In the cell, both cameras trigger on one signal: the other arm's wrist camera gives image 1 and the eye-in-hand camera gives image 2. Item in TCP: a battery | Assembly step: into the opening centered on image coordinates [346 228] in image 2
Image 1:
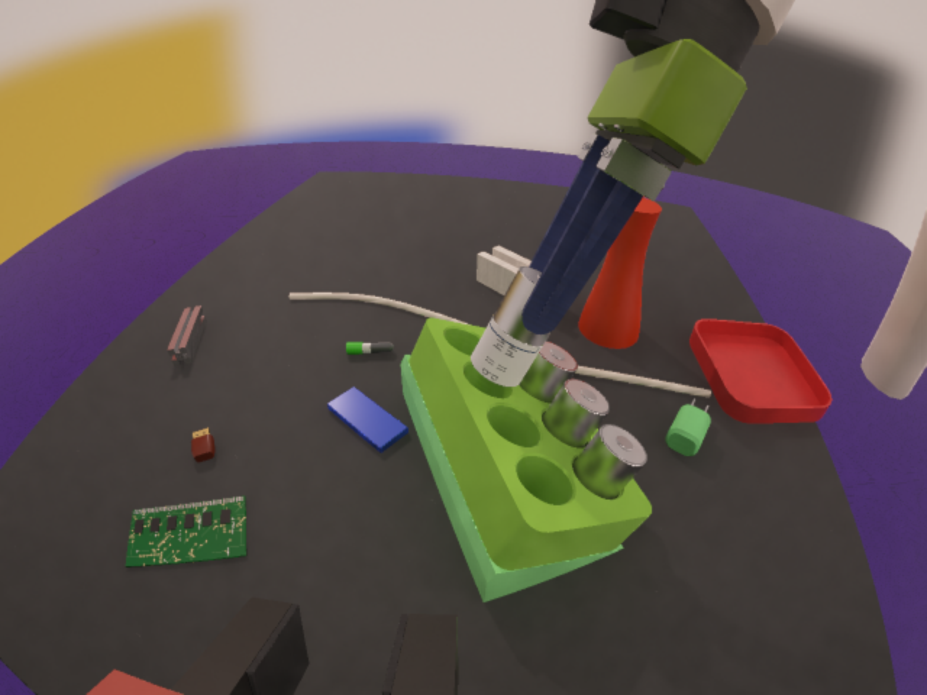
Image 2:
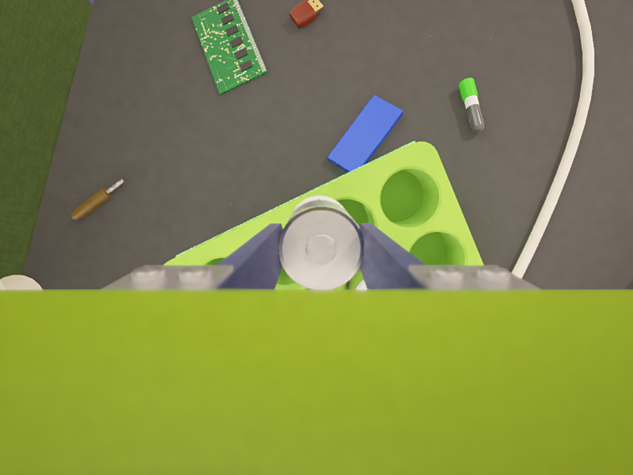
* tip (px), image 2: [319, 226]
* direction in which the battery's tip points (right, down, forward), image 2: [-0.02, -0.19, 0.98]
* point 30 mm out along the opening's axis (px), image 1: [510, 341]
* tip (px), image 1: [495, 369]
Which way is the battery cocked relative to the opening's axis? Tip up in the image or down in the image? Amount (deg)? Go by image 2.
up, 1°
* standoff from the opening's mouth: 17 mm
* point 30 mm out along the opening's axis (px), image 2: [350, 236]
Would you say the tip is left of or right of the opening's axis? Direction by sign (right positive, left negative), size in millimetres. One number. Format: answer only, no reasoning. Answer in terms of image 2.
-16
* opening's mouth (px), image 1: [489, 378]
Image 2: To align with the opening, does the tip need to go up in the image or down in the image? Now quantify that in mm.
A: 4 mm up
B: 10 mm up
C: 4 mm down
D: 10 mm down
C
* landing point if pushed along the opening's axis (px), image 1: [483, 390]
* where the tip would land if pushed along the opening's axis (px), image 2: [319, 222]
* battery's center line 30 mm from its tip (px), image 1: [519, 328]
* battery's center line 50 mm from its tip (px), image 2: [320, 243]
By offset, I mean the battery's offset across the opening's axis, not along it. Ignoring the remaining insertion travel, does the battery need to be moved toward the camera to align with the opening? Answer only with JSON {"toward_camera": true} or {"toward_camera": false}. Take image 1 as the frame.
{"toward_camera": false}
